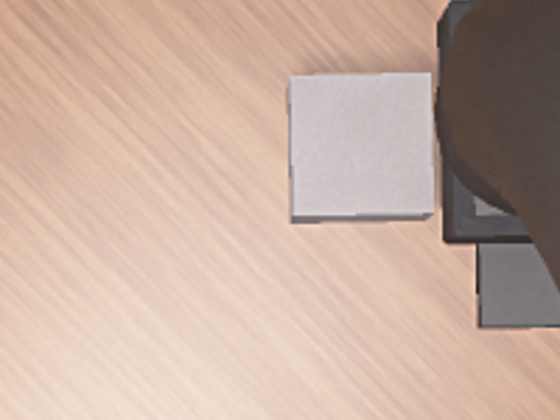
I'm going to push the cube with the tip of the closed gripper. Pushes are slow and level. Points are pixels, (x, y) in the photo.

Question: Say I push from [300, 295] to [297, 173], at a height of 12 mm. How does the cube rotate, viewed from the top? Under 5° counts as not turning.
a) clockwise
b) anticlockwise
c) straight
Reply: a

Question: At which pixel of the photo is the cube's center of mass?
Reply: [359, 149]

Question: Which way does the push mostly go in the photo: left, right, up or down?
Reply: up
